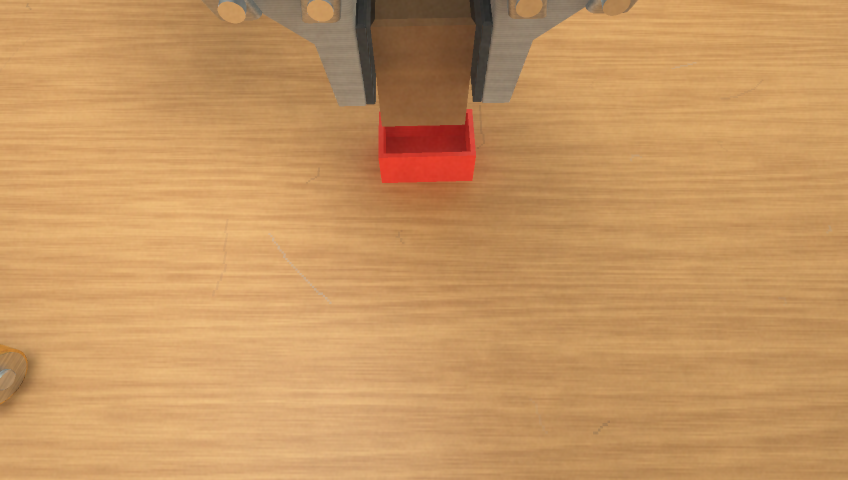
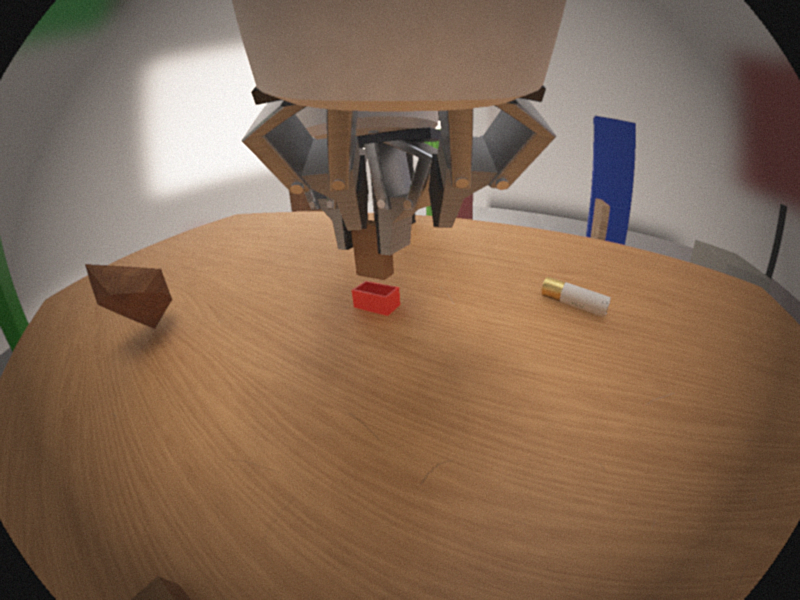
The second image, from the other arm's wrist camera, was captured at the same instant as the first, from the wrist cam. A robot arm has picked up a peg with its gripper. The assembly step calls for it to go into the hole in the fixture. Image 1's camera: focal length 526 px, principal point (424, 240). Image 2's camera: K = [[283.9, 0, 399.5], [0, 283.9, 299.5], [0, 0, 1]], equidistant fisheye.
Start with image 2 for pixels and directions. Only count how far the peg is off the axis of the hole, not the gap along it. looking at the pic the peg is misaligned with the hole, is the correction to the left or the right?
to the left

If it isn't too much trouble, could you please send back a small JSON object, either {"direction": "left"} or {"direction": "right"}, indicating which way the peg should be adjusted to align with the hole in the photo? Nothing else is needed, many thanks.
{"direction": "left"}
